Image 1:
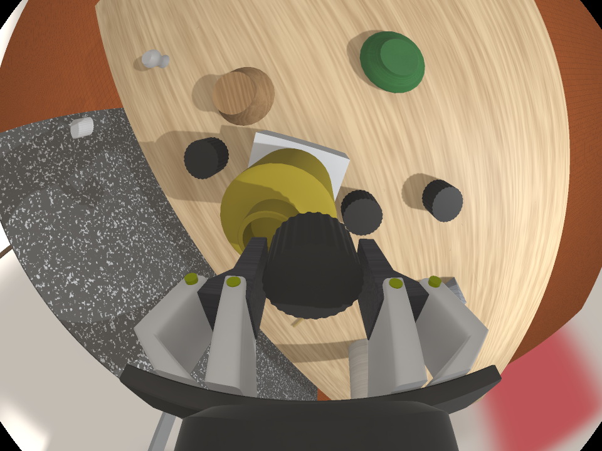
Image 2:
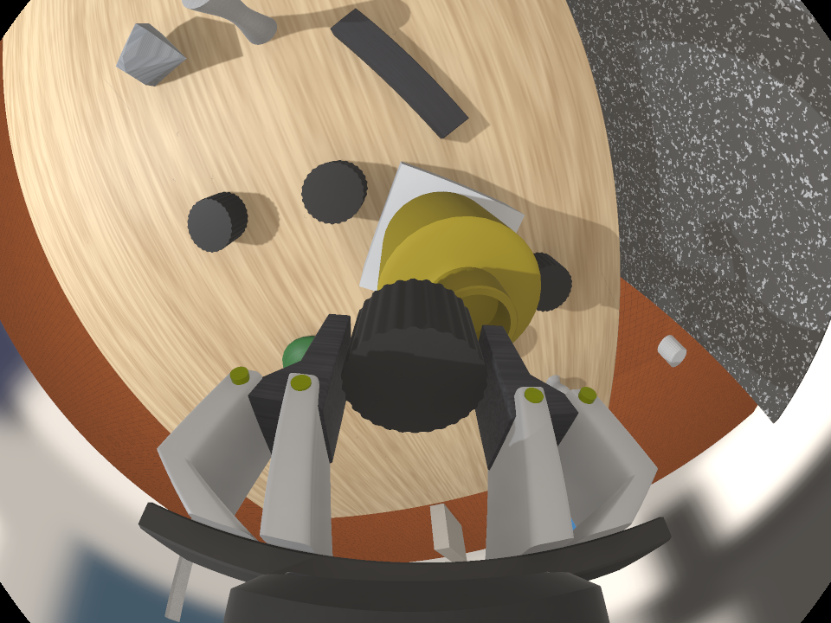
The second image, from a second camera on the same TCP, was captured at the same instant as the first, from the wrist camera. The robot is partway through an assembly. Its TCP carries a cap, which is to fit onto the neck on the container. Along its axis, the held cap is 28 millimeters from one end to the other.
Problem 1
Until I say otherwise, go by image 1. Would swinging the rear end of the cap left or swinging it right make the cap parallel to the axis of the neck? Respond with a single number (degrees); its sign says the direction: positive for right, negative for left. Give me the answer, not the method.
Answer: -3
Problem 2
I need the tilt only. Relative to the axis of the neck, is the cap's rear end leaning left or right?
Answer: Right
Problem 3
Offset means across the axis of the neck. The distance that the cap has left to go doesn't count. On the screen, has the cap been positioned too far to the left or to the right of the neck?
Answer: It has been positioned too far to the right.
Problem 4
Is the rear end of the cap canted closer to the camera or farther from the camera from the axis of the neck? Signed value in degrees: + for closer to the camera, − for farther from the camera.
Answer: 1
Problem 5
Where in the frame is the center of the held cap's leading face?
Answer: (312, 249)
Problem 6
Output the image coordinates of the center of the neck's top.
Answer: (268, 242)
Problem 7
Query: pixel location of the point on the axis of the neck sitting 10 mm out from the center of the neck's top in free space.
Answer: (264, 253)
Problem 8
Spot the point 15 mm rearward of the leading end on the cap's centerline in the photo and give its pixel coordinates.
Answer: (312, 267)
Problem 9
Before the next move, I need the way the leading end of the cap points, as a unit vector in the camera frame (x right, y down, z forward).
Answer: [0.02, -0.45, 0.89]
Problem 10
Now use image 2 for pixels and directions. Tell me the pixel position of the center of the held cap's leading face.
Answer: (414, 332)
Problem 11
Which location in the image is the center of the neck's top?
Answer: (474, 329)
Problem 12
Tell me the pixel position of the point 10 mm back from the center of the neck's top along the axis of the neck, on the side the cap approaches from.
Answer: (480, 345)
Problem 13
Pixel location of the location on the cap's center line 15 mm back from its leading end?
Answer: (414, 359)
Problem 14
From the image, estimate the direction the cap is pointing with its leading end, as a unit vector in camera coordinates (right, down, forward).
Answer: [-0.01, -0.50, 0.86]
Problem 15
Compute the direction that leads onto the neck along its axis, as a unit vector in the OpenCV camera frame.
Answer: [-0.06, -0.50, 0.86]
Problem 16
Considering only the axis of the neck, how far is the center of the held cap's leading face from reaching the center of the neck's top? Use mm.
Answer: 4.0 mm
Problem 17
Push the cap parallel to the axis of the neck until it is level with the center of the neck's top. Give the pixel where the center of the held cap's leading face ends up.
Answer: (413, 325)
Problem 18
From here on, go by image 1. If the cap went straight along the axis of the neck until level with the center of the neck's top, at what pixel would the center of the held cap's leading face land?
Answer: (312, 245)
